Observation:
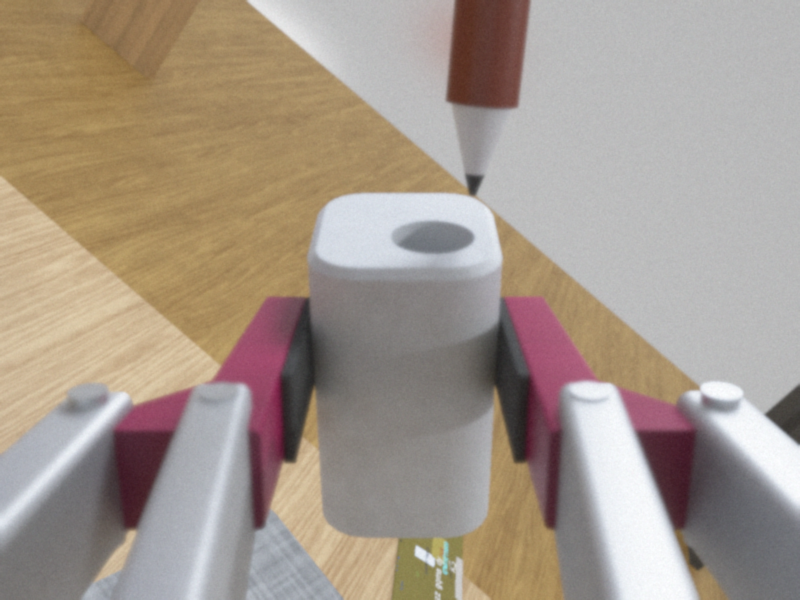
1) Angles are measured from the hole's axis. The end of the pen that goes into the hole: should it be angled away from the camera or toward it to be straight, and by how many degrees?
Away from the camera, 9°

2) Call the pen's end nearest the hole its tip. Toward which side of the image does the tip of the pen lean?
Left

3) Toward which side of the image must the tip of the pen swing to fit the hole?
Right

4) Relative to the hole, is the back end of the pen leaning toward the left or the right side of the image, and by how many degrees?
Toward the right side, 4 degrees

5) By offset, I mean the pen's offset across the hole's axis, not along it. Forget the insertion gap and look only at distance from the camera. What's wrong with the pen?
Too far from the camera.

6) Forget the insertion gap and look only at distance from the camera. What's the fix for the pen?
Move it toward the camera.

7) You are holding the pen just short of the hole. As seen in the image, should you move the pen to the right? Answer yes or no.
No
